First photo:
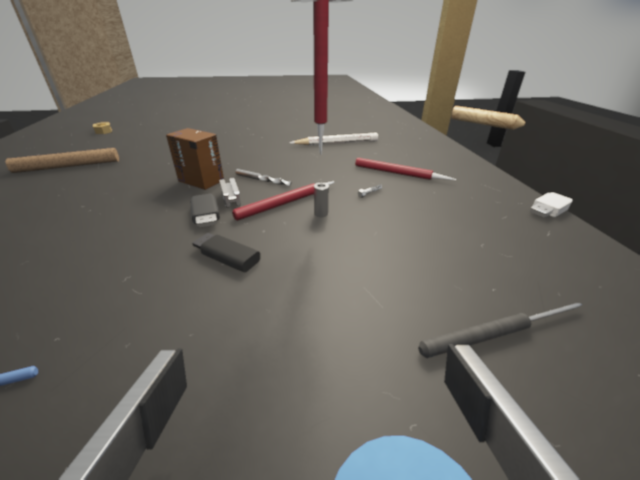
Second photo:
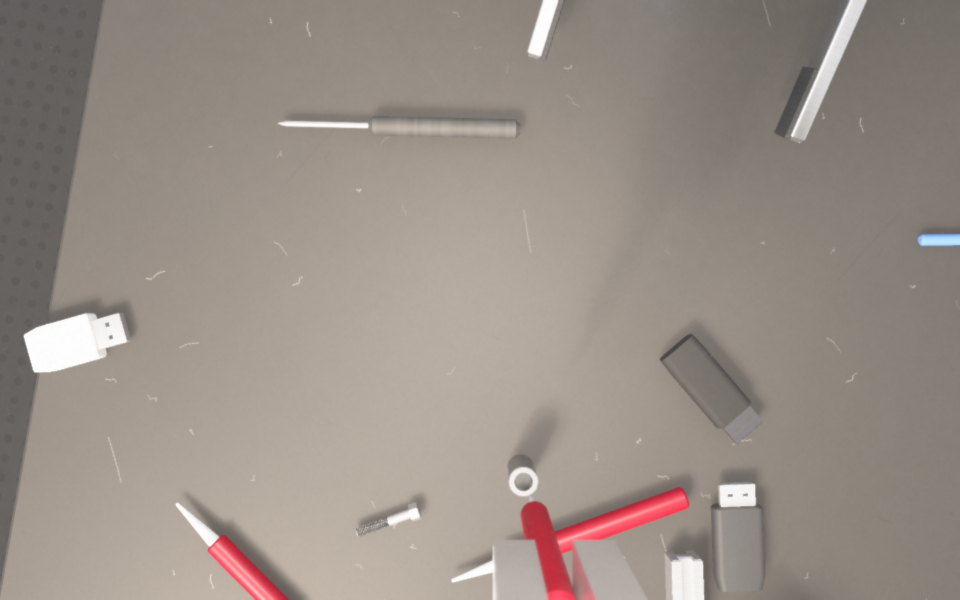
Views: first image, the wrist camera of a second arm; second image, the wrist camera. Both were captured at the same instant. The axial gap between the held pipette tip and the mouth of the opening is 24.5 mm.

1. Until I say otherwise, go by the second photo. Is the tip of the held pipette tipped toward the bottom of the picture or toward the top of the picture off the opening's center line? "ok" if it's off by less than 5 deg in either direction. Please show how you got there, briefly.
Tip at (529, 497)
50 mm back along its center line: (541, 541)
If it were straight, that would be at (540, 540)
The difference has a component of 0.6 px toward the bottom of the picture
At about 3.51 px/mm, that's 0.6 / 3.51 = 0.2 mm
Its back end leans asin(0.2 / 50) = 0° that way
Final answer: ok

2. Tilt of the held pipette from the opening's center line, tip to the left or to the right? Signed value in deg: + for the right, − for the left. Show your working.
Tip at (529, 497)
50 mm back along its center line: (541, 541)
If it were straight, that would be at (540, 540)
The difference has a component of 0.9 px to the right
At about 3.5 px/mm, that's 0.9 / 3.5 = 0.3 mm
Its back end leans asin(0.3 / 50) = 0° that way
Final answer: 0

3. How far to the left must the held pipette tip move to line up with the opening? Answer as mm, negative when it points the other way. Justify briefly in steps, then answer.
Tip at (529, 497), opening at (523, 481)
Gap along the axis ≈ 24.5 mm
Pushed straight in, it lands at (526, 481)
Its miss has a component of 2.6 px to the right
Scale that way ≈ 2.63 px/mm
Offset = 2.6 / 2.63 = 1.0 mm
Final answer: 1.0
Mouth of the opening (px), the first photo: (321, 185)
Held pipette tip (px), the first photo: (320, 154)
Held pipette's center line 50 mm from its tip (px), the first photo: (320, 76)
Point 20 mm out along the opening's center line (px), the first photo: (321, 160)
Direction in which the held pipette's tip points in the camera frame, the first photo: [0.00, 0.82, 0.57]
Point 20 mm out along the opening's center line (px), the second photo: (526, 494)
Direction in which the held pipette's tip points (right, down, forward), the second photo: [0.00, 0.00, 1.00]
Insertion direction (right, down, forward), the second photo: [0.00, 0.00, 1.00]
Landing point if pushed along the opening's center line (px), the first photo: (320, 186)
